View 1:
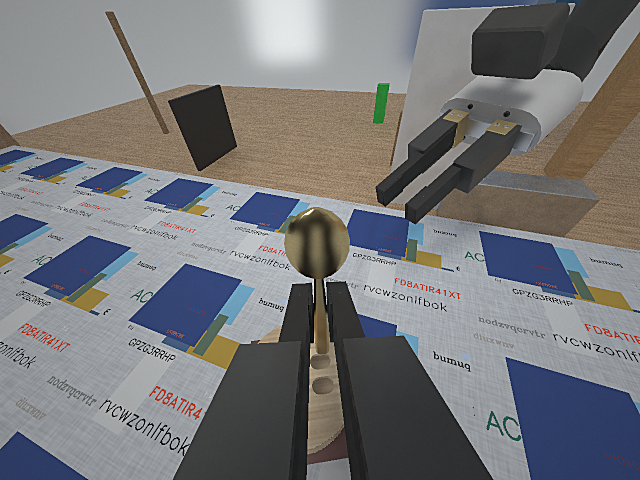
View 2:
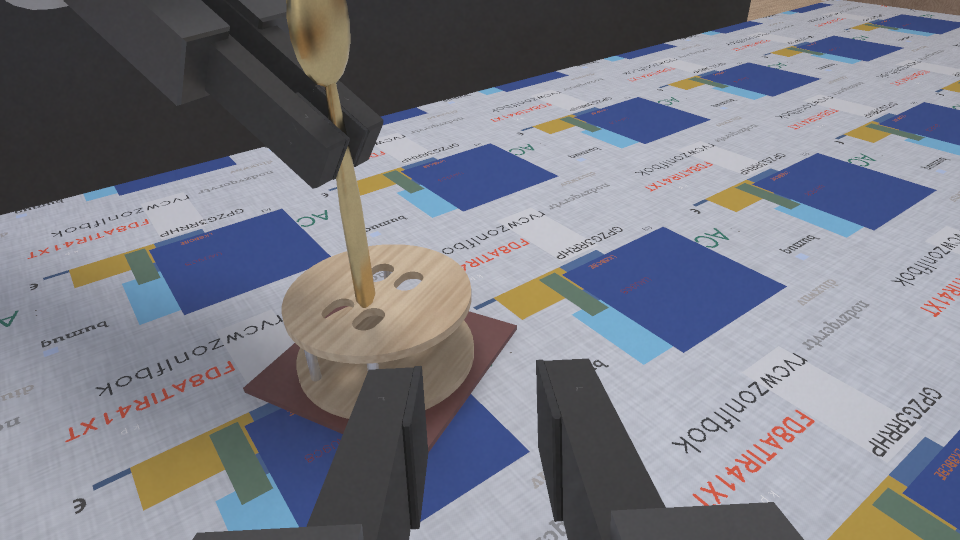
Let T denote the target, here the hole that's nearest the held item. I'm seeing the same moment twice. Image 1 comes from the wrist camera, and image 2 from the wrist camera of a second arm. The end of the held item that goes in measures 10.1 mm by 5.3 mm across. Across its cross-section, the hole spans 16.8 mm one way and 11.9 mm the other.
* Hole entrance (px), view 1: [320, 361]
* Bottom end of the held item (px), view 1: [322, 352]
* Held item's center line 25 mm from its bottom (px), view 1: [321, 338]
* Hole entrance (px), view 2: [368, 318]
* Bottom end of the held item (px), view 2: [367, 304]
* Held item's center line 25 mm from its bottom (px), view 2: [359, 255]
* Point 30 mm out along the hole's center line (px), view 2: [359, 263]
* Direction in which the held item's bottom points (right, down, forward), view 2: [0.03, 0.83, 0.56]
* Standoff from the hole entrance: 10.9 mm
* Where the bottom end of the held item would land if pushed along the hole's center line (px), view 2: [370, 323]
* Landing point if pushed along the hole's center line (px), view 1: [322, 357]
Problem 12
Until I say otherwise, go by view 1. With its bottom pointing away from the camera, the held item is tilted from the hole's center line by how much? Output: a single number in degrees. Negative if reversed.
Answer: 0
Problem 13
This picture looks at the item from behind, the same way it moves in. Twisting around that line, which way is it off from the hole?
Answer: Clockwise.
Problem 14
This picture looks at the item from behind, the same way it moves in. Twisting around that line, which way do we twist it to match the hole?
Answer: Counterclockwise.
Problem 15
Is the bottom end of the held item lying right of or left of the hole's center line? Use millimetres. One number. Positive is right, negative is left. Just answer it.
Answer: 2.3
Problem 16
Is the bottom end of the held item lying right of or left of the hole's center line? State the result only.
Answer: Right
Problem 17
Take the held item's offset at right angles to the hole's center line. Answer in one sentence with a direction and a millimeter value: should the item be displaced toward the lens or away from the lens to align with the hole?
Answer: It should be displaced 2.8 mm toward the lens.
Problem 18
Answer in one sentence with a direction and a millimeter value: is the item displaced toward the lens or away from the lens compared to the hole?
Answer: It is displaced 2.8 mm away from the lens.
